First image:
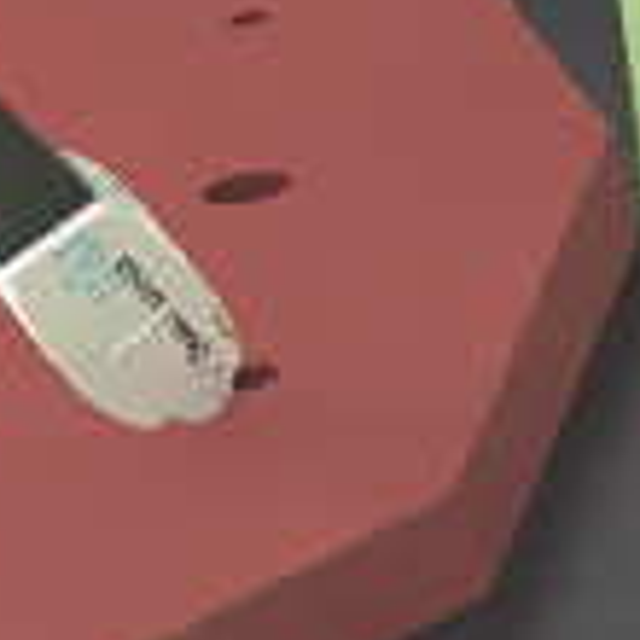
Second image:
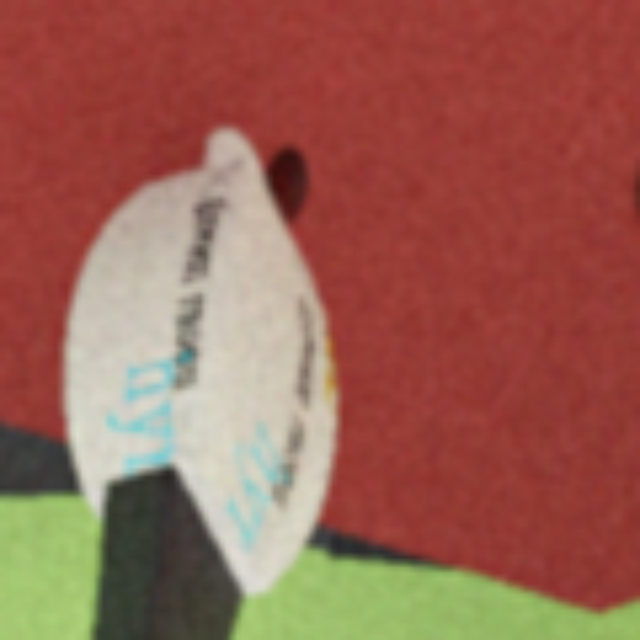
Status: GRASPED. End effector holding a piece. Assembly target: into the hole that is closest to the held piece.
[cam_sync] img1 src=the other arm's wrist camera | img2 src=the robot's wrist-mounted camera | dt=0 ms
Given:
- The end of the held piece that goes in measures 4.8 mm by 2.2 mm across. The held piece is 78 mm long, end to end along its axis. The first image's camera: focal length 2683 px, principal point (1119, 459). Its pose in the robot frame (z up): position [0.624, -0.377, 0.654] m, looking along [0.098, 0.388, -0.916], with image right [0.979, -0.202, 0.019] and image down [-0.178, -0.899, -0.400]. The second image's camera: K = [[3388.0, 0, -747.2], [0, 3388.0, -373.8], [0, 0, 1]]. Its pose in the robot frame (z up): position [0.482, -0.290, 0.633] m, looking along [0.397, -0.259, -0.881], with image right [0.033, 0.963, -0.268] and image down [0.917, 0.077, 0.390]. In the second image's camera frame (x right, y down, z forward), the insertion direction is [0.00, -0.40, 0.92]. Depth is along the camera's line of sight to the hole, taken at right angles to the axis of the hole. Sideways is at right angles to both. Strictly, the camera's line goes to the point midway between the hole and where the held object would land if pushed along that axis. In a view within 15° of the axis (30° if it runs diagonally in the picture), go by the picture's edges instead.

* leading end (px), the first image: (209, 406)
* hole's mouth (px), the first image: (245, 378)
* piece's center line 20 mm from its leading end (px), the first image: (113, 300)
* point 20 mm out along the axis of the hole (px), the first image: (160, 186)
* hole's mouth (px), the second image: (284, 188)
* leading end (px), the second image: (239, 155)
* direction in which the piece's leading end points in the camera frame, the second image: [0.34, -0.36, 0.87]
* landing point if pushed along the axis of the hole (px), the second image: (236, 150)
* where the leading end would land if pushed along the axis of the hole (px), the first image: (211, 411)
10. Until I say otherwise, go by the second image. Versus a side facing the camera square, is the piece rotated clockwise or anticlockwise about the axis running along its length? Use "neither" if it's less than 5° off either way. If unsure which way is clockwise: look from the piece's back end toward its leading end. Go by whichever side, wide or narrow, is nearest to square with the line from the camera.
anticlockwise
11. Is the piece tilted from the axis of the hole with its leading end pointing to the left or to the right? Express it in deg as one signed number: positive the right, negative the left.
17
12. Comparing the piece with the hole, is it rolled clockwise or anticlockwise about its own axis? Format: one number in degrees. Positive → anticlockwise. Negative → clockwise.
29
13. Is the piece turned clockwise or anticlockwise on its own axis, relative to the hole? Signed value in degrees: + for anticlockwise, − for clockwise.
29
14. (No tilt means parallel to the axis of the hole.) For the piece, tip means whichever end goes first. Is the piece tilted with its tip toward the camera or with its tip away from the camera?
It's tilted 11° with its tip away from the camera.
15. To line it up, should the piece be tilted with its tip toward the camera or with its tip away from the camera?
Tilt it 11° with its tip toward the camera.
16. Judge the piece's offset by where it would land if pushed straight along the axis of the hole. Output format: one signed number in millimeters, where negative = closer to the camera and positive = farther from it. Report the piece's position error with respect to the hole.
-3
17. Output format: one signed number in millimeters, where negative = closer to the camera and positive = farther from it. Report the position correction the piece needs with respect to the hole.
3
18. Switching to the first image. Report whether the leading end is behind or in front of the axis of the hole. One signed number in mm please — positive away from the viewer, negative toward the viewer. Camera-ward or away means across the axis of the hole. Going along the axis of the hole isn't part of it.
-2
